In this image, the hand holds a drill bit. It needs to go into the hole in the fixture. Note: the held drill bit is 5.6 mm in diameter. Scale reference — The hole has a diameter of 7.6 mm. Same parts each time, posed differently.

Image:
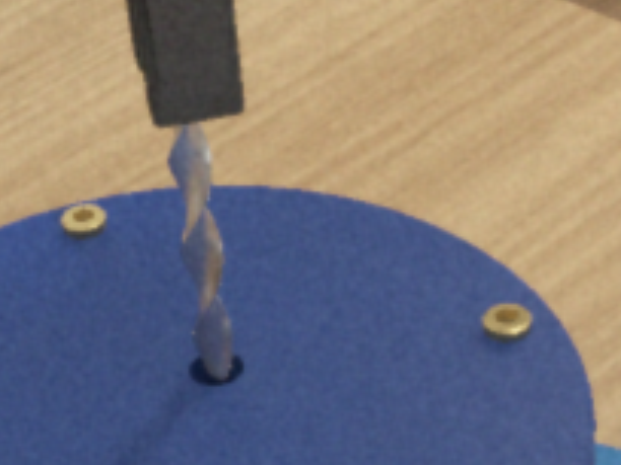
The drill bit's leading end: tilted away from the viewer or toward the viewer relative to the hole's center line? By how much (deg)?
0 deg

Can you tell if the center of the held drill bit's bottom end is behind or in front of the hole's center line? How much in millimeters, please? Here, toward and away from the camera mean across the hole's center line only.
0.0 mm

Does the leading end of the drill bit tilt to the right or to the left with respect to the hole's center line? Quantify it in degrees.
0 deg
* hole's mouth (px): (216, 368)
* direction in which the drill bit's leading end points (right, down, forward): [0.09, 0.71, 0.69]
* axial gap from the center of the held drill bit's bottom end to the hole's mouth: 0.1 mm

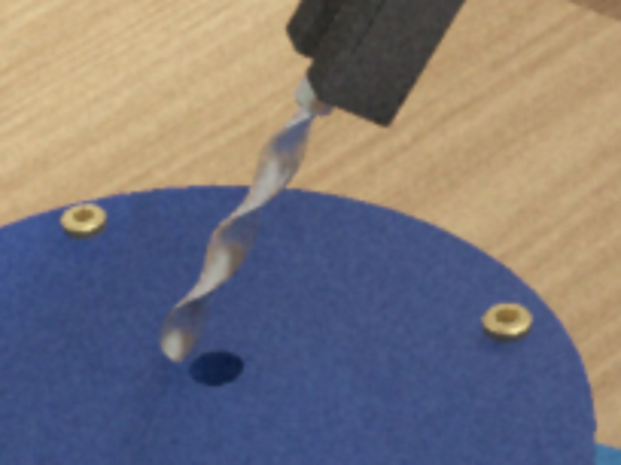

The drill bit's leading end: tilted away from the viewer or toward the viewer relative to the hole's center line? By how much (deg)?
toward, 7 deg

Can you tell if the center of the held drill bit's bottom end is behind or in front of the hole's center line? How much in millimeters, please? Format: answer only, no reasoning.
behind, 3.6 mm

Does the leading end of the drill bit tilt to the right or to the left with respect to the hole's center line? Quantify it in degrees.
left, 34 deg
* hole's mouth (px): (216, 368)
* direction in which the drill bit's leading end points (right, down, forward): [-0.47, 0.73, 0.50]
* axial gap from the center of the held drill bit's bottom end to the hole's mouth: 1.4 mm

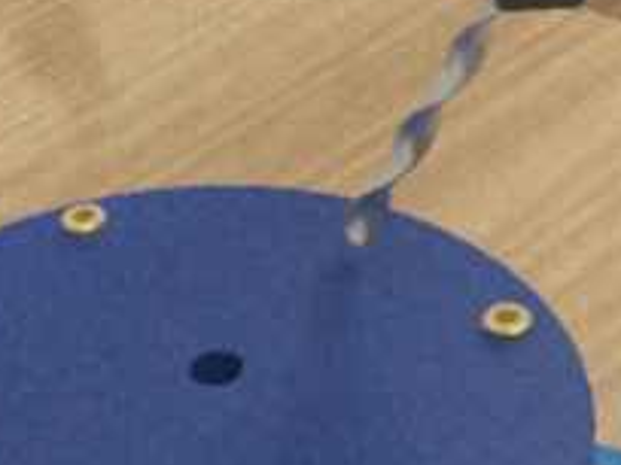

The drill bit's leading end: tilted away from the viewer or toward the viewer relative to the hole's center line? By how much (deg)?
toward, 3 deg

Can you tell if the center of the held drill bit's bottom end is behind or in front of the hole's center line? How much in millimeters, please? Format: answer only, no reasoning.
behind, 23.8 mm

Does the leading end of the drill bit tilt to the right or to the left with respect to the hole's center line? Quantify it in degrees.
left, 32 deg
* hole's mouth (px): (216, 368)
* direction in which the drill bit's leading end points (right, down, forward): [-0.45, 0.69, 0.57]
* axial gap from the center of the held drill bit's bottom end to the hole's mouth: 2.8 mm

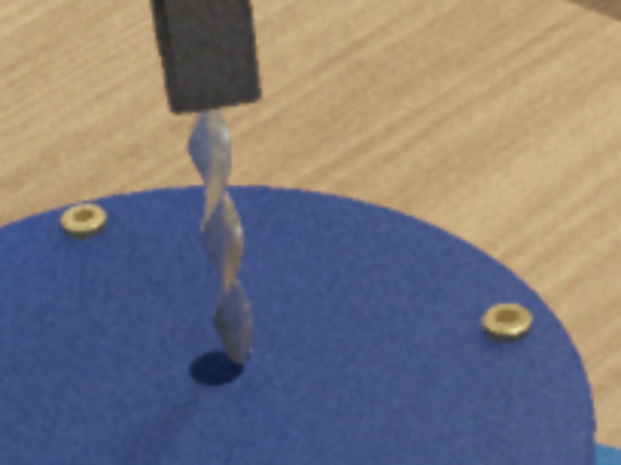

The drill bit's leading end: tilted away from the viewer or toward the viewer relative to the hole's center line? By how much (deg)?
0 deg

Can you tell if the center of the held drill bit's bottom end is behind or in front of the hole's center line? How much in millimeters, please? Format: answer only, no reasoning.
behind, 2.7 mm

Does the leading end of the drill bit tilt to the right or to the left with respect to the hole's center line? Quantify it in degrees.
right, 1 deg
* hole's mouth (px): (216, 368)
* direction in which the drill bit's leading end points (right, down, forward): [0.10, 0.71, 0.70]
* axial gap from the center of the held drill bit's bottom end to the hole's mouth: 0.2 mm

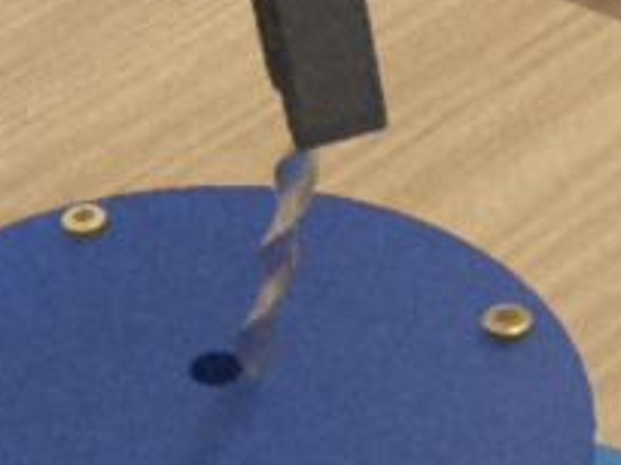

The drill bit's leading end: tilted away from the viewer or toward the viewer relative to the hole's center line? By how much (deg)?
away, 5 deg

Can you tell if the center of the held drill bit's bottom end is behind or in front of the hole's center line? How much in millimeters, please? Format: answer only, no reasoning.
in front, 2.6 mm

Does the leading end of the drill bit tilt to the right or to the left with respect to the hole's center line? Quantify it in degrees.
left, 15 deg
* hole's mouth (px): (216, 368)
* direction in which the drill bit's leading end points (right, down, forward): [-0.18, 0.66, 0.73]
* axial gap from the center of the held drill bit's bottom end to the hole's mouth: 2.0 mm
